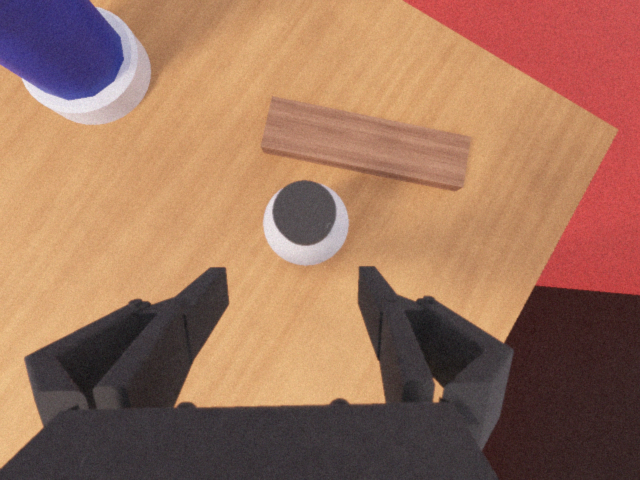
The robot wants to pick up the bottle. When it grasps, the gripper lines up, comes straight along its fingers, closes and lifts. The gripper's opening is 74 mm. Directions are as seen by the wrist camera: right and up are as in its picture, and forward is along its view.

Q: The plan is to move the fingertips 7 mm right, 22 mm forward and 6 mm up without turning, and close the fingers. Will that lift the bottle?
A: No

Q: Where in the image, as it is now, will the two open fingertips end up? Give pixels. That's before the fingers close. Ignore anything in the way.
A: (250, 271) and (364, 270)

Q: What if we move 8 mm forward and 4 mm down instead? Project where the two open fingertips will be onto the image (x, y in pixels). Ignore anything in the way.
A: (232, 291) and (356, 289)

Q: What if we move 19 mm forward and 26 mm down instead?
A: (238, 322) and (353, 320)

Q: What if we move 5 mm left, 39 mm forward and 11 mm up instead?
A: (239, 261) and (343, 260)

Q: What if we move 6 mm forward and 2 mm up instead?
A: (231, 280) and (356, 279)
